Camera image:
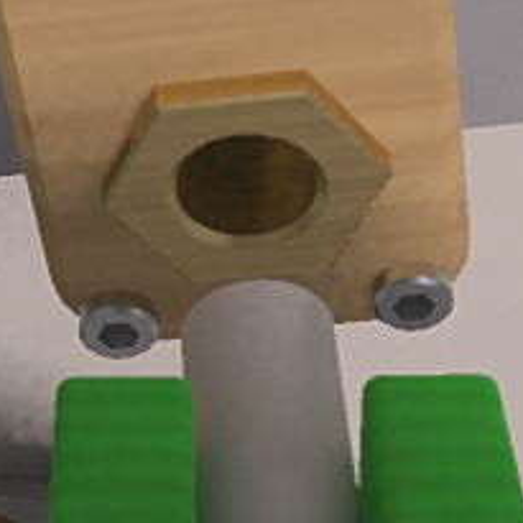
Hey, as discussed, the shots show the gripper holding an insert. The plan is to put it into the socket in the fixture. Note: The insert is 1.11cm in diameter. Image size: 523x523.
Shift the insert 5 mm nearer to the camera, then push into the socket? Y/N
No. That move goes the wrong way. Swing the insert's rear end 2° to the left, pivoting on its tip. Move the insert 5 mm further from the camera. Then guide it straight in.
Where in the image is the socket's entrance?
(246, 192)
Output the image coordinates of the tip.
(257, 332)
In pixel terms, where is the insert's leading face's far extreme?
(259, 382)
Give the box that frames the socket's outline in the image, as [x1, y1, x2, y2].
[174, 140, 319, 242]
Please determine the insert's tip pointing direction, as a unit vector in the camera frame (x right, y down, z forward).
[-0.04, -0.56, 0.83]
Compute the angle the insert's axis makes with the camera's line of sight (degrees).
50°
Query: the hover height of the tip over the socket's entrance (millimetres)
18 mm
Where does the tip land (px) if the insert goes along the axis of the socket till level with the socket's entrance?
(246, 147)
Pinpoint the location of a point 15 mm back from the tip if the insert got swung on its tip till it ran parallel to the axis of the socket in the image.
(267, 513)
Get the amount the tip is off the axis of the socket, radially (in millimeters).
5 mm
